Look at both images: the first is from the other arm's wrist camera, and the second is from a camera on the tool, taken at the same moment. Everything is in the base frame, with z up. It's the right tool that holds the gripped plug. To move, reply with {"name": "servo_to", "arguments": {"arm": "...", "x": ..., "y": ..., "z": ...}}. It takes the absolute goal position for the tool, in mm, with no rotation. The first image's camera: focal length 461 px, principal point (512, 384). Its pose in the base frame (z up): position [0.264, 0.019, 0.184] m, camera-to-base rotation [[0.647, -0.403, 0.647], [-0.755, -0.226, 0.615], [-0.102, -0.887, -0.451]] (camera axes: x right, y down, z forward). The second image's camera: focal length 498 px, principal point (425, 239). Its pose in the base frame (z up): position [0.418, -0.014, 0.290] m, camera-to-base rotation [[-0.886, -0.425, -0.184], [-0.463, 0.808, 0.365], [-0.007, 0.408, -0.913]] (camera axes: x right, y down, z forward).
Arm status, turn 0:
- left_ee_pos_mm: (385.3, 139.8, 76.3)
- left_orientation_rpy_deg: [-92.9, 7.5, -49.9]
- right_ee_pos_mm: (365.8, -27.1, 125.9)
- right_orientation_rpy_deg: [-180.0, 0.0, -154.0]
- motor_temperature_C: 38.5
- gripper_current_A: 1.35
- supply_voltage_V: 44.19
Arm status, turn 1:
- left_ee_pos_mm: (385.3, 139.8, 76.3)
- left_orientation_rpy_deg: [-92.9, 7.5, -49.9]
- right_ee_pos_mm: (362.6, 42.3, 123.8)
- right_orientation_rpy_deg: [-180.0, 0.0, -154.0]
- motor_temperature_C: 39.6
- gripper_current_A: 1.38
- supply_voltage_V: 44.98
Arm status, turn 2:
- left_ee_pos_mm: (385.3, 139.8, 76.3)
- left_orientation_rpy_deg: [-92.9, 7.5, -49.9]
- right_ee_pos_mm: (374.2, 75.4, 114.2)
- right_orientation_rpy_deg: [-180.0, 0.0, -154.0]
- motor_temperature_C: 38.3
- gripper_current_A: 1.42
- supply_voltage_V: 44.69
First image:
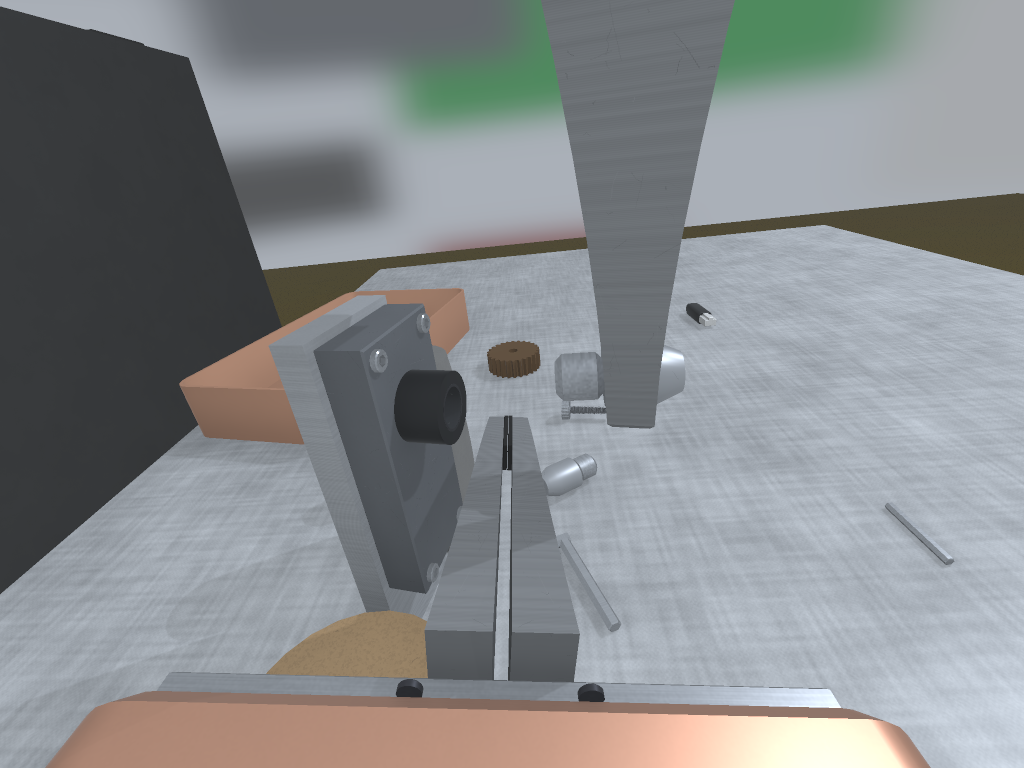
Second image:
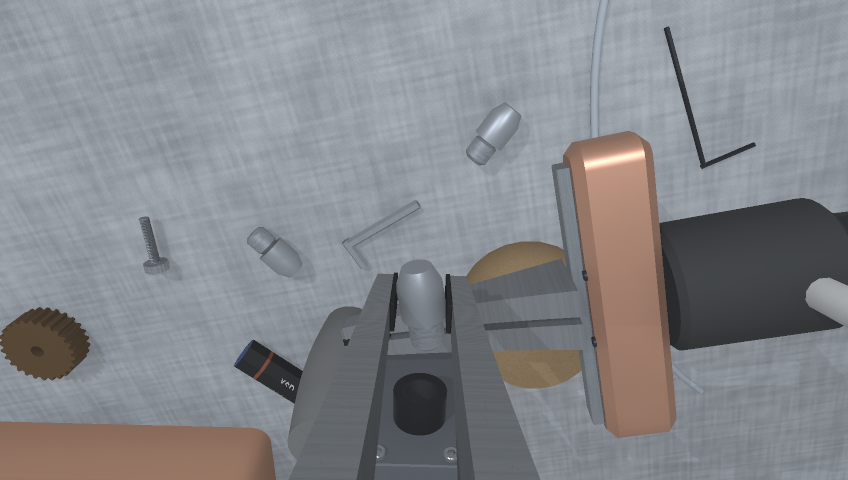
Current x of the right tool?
374.2
